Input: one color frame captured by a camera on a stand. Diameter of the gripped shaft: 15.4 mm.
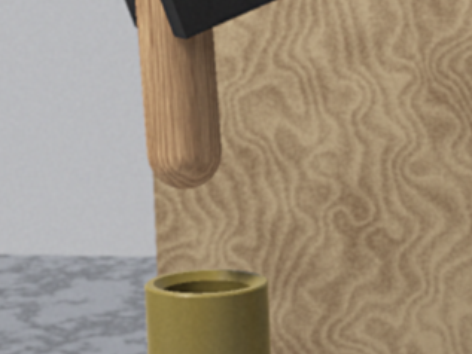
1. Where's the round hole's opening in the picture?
(206, 281)
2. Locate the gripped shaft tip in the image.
(187, 188)
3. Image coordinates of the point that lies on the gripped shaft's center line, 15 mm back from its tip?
(181, 115)
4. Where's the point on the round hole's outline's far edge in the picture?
(205, 272)
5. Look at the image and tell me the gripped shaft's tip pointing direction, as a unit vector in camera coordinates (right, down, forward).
[0.07, 1.00, 0.04]
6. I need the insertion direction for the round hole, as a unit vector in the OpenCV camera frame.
[0.05, 0.99, 0.10]
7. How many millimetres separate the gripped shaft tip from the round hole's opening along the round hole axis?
19.0 mm
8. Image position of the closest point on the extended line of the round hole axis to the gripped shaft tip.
(202, 189)
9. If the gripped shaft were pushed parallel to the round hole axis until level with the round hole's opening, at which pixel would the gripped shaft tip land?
(190, 279)
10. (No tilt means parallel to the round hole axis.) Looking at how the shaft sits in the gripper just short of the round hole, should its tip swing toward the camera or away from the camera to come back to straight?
Its tip should swing 3° away from the camera.
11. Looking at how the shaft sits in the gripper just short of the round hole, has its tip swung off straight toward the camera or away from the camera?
Its tip has swung 3° toward the camera.
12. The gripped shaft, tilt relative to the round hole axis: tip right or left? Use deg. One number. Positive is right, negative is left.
2
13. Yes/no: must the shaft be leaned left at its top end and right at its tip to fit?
no
